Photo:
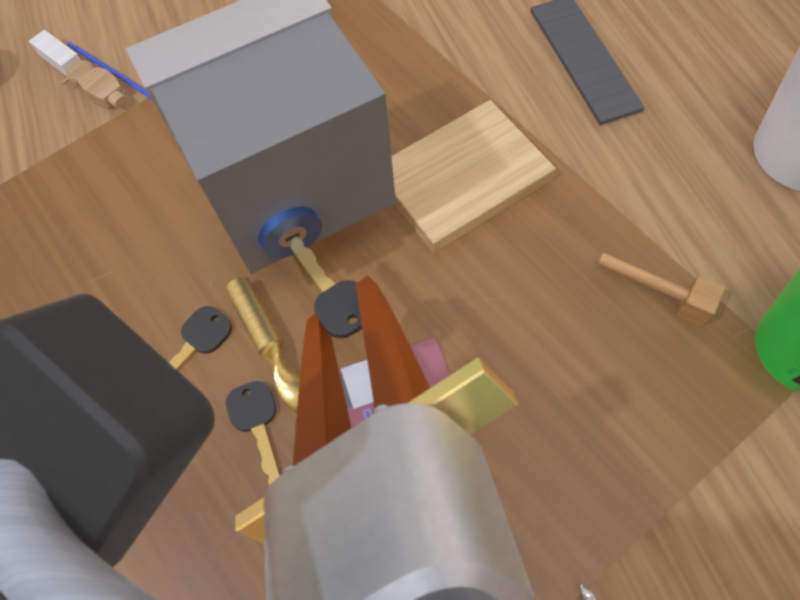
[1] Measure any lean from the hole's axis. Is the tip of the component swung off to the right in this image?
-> No.
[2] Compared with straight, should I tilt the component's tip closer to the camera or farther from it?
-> Closer to the camera.
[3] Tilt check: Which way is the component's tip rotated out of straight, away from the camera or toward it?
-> The tip is rotated 2° away from the camera.
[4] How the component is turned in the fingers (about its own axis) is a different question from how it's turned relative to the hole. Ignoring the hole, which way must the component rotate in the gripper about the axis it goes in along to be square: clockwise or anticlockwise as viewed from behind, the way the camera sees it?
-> anticlockwise
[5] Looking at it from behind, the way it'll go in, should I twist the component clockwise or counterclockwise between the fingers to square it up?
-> counterclockwise
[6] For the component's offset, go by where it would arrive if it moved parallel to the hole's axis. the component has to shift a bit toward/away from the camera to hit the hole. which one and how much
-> away, 2 mm
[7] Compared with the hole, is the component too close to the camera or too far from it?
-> Too close
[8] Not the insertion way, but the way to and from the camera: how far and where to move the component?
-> 2 mm farther from the camera
